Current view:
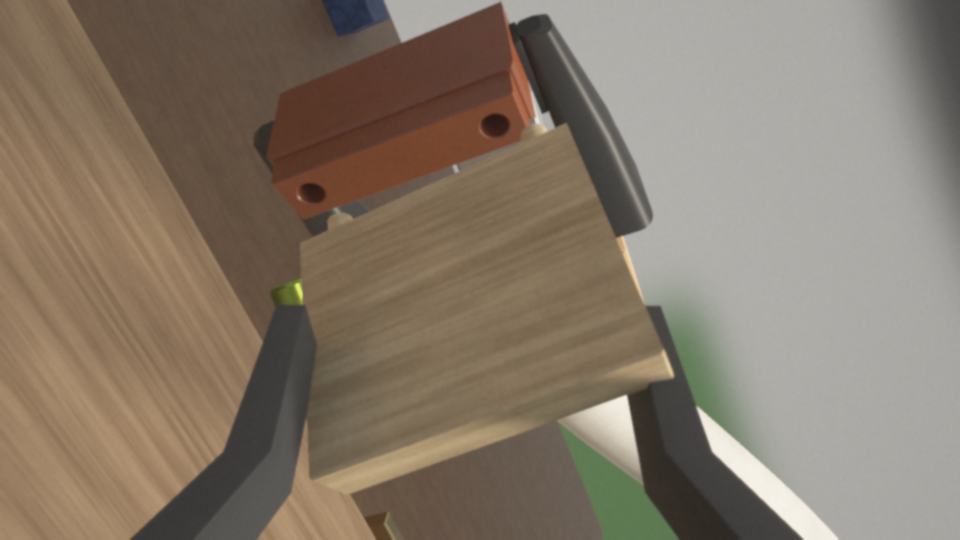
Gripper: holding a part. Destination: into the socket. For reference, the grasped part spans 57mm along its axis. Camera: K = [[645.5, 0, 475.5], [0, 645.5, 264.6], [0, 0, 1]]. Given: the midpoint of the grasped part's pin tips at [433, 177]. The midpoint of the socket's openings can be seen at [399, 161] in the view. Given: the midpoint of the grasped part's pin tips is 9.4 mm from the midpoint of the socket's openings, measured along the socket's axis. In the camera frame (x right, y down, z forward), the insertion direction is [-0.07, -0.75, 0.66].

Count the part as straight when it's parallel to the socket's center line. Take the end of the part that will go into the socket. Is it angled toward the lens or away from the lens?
Toward the lens
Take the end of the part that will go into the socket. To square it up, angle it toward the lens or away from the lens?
Away from the lens
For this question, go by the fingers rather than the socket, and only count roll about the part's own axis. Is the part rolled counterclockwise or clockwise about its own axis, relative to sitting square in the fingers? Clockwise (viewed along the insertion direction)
Counterclockwise
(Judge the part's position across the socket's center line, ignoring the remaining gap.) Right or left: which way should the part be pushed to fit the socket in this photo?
It should be pushed to the left.
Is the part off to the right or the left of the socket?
It's off to the right.
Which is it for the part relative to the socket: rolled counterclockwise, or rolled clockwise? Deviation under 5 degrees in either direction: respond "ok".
ok
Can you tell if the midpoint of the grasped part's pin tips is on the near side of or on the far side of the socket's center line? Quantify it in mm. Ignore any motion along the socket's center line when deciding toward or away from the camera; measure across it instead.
Near side, 3.4 mm
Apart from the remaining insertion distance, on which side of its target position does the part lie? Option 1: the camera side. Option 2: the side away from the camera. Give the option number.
1
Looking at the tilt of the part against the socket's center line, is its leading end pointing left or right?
Left
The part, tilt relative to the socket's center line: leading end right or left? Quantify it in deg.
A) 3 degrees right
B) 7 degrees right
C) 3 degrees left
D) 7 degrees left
D
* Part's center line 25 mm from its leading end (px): [453, 270]
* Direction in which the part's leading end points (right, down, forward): [-0.19, -0.78, 0.60]
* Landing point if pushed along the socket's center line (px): [432, 149]
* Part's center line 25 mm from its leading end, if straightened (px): [437, 266]
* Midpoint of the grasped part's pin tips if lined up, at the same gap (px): [399, 189]
